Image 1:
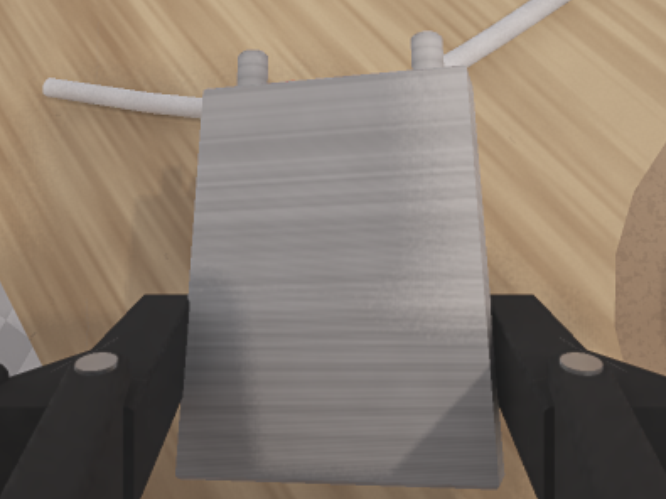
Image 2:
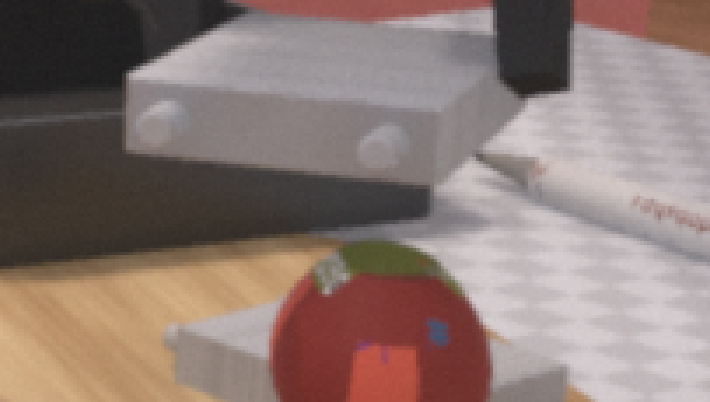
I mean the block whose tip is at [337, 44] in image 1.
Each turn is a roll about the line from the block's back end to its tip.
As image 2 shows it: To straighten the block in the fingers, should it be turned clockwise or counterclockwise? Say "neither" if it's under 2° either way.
Counterclockwise

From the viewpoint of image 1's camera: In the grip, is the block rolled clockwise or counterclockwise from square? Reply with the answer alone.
Counterclockwise
